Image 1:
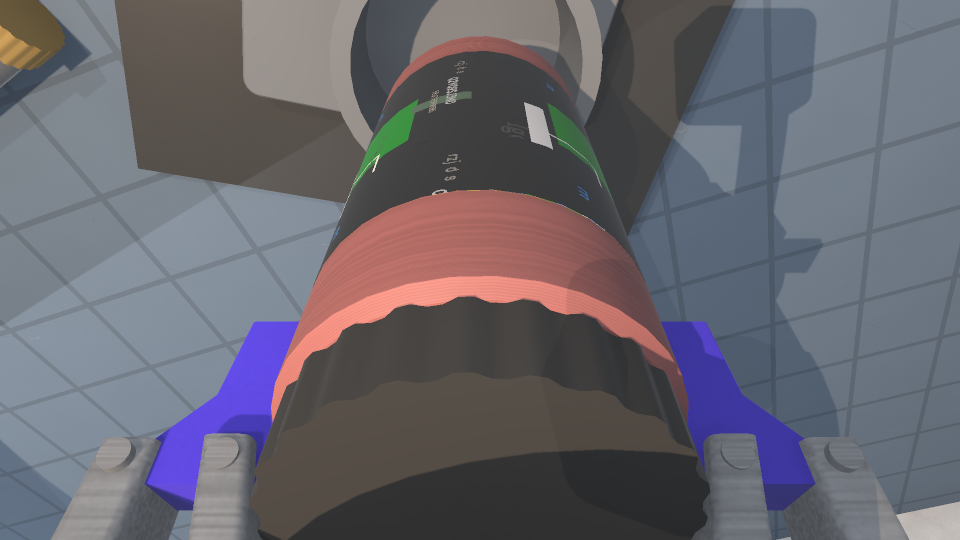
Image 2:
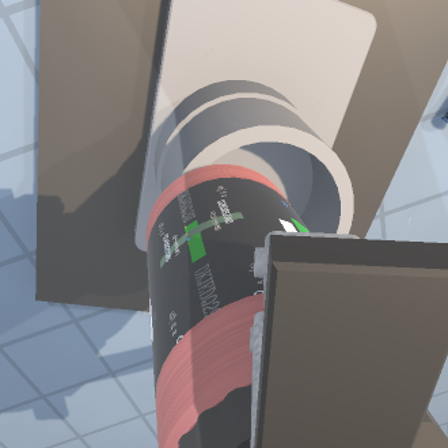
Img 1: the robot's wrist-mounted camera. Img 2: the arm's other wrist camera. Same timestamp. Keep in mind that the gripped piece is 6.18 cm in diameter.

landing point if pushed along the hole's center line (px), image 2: [220, 234]
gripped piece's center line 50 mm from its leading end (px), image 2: [243, 300]
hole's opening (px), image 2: [263, 225]
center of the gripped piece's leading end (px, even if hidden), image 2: [221, 236]
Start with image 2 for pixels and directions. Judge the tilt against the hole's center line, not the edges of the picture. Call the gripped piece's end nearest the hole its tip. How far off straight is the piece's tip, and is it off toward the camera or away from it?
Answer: 3°, away from the camera
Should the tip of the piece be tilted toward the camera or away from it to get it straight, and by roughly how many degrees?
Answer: Toward the camera, 3°
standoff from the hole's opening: 1.8 mm
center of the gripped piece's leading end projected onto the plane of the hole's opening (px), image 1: [479, 134]
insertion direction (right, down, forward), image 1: [-0.05, -0.59, 0.81]
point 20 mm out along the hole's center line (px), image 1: [470, 99]
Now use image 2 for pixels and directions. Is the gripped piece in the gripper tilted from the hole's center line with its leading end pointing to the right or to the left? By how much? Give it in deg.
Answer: left, 1°
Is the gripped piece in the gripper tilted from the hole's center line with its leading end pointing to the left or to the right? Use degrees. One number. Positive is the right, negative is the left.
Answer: -1
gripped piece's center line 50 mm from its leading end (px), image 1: [479, 217]
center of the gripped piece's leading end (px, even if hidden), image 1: [479, 136]
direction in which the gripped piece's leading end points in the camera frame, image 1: [0.00, -0.59, 0.81]
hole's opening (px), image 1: [467, 76]
